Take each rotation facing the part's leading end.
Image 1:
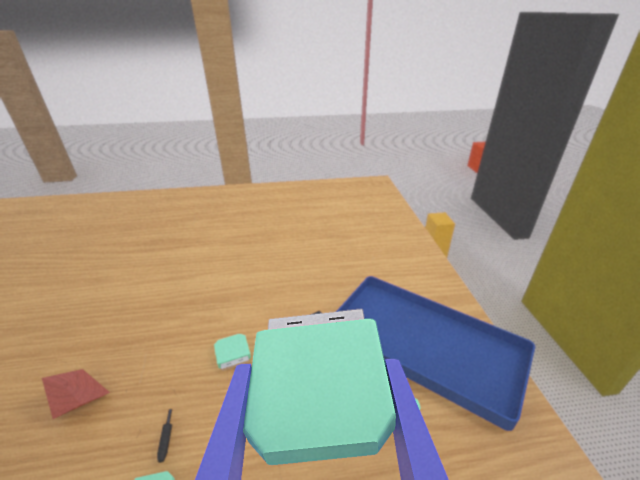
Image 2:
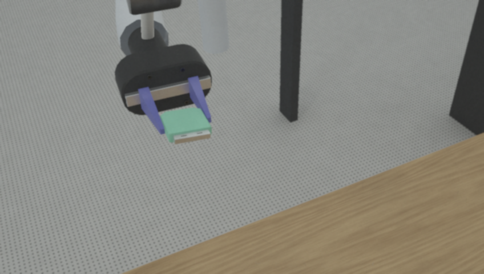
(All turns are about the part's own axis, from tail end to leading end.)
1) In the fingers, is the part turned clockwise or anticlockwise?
Clockwise
